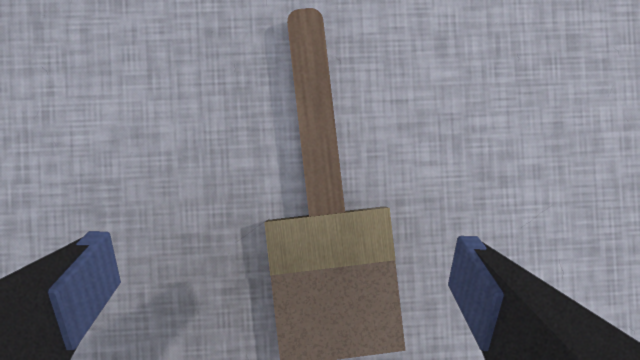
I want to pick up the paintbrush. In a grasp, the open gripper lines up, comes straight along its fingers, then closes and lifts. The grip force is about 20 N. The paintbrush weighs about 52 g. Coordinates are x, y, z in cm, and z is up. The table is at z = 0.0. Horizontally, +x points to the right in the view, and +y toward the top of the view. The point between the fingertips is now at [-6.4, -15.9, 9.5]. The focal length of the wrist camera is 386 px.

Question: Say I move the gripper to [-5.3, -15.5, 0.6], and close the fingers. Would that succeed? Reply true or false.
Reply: true
